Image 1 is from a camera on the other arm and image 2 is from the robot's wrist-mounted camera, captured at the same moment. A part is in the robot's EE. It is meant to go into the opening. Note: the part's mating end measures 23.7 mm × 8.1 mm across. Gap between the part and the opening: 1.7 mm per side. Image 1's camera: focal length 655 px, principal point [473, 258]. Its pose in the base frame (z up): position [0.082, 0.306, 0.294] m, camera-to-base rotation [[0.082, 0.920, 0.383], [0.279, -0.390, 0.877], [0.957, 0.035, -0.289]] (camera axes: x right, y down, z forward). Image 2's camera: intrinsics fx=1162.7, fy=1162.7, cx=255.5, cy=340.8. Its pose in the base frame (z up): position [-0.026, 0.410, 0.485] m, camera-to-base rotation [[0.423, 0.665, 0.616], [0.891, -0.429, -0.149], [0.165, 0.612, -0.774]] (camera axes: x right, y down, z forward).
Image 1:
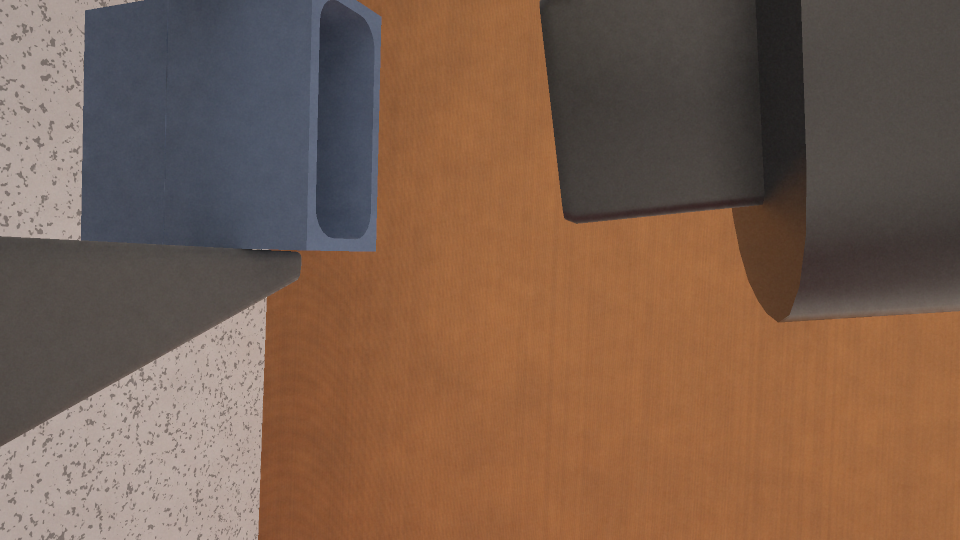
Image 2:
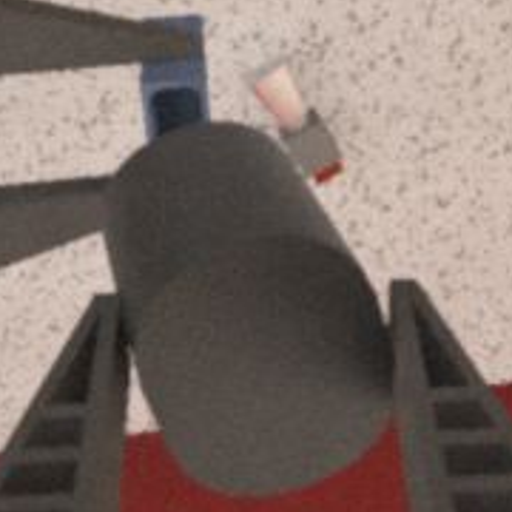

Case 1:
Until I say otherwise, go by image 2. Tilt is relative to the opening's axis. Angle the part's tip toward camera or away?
toward
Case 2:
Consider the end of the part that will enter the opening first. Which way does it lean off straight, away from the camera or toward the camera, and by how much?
Away from the camera, 7°
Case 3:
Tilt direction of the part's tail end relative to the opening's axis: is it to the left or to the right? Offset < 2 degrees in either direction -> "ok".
Right
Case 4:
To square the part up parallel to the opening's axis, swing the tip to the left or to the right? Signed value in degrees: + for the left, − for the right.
-9
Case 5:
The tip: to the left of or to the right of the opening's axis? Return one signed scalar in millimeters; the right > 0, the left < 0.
3
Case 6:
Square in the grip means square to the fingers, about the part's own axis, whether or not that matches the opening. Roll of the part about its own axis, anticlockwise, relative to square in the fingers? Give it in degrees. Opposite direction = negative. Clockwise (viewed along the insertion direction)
15
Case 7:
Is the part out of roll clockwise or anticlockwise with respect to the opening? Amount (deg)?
Anticlockwise, 14 degrees
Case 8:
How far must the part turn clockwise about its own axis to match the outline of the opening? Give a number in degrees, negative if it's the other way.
14
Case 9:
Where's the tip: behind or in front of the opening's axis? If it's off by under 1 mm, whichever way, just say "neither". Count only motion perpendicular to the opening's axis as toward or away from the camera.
neither
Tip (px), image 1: [554, 113]
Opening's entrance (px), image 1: [347, 123]
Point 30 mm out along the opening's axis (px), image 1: [601, 108]
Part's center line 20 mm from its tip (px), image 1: [753, 84]
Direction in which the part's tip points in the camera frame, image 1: [-0.97, 0.09, 0.23]
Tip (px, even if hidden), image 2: [195, 198]
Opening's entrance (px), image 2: [179, 144]
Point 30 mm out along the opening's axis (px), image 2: [181, 216]
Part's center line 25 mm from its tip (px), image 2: [218, 252]
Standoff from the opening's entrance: 24 mm
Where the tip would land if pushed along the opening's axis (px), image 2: [192, 141]
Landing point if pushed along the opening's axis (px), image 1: [361, 124]
